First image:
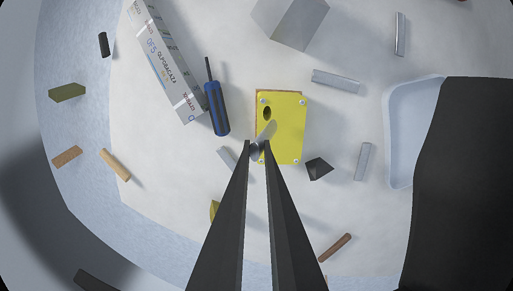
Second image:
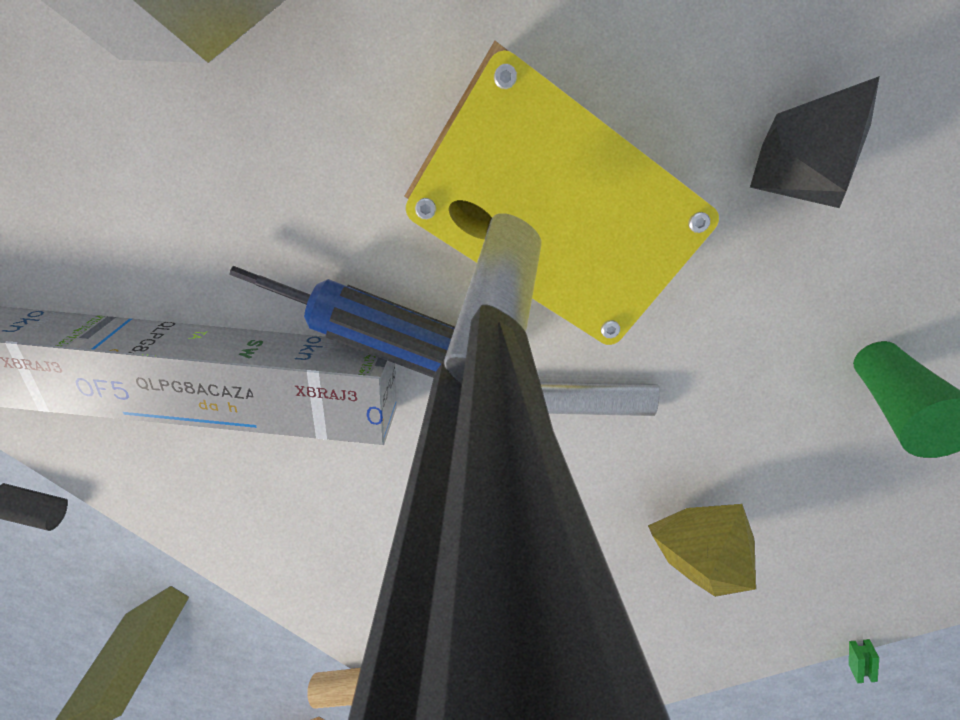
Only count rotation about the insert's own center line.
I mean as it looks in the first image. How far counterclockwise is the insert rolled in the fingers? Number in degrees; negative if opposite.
0
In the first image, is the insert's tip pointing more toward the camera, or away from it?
Away
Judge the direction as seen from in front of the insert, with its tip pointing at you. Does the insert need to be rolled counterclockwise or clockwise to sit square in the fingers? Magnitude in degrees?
0°
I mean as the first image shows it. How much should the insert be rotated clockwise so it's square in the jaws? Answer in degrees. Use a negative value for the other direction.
0
